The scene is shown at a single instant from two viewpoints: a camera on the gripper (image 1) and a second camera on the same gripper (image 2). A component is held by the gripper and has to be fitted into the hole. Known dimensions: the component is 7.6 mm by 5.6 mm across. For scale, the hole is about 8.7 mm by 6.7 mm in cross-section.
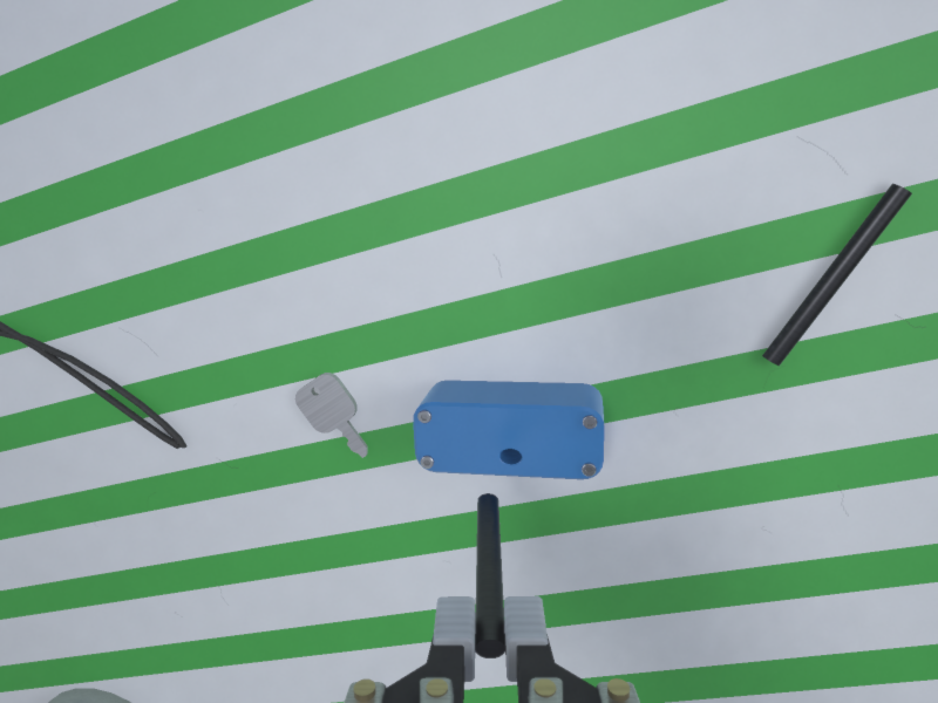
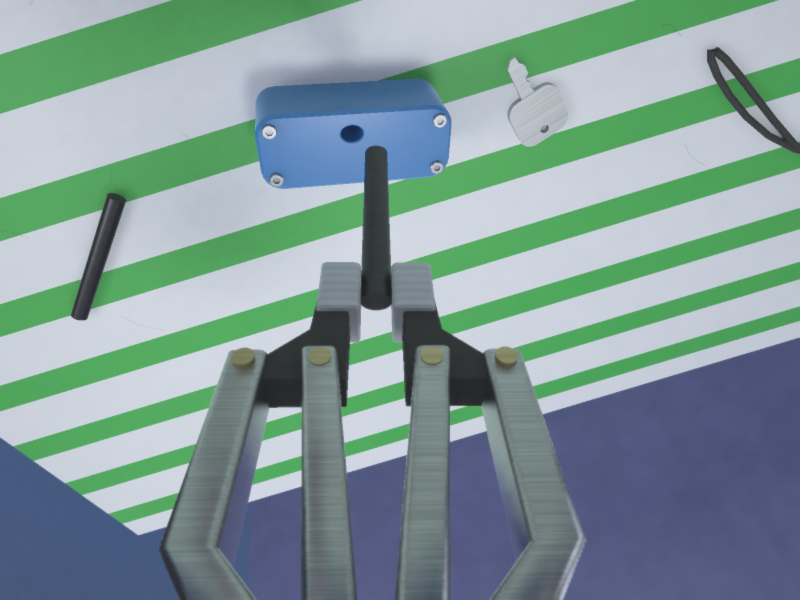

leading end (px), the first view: (488, 500)
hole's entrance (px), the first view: (510, 457)
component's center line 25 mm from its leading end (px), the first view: (488, 538)
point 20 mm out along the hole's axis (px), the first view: (504, 480)
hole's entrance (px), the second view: (352, 134)
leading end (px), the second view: (376, 153)
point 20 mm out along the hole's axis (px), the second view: (359, 158)
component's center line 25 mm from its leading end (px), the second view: (376, 191)
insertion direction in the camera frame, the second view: [-0.19, -0.66, 0.73]
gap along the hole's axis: 26 mm
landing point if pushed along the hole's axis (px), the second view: (365, 120)
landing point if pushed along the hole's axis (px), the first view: (497, 467)
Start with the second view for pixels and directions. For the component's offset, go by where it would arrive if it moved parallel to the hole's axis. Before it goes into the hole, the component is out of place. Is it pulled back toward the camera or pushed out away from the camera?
Pulled back
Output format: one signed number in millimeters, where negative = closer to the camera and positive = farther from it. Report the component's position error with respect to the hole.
-3
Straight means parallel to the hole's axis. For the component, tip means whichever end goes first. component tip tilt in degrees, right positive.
9
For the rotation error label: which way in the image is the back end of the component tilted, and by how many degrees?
Left, 9°
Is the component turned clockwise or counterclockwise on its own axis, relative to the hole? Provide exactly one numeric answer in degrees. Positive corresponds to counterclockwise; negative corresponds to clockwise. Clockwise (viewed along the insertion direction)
-1
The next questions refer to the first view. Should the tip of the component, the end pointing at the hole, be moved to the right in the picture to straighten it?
Yes
